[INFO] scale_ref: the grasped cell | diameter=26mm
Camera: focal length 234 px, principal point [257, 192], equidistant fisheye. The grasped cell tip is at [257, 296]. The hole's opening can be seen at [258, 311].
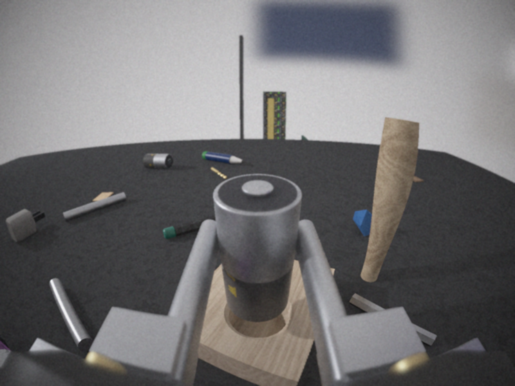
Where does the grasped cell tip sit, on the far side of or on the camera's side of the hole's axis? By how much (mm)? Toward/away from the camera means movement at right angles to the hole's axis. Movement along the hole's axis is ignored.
1 mm to the camera's side
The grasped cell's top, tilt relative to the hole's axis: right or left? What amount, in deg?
0°
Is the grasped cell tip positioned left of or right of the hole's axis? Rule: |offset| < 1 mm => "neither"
neither
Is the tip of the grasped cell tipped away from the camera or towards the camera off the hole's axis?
Away
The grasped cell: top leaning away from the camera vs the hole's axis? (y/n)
No
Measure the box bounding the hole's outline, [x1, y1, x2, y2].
[228, 290, 288, 335]
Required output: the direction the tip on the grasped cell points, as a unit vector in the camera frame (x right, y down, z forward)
[0.00, 0.89, 0.46]
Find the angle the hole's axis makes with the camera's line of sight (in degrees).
39
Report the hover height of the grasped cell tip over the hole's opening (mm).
11
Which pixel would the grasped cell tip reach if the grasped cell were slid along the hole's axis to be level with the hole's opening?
[257, 313]
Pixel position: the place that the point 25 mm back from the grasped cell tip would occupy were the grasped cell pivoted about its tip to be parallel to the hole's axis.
[257, 249]
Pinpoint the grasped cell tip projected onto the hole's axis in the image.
[258, 295]
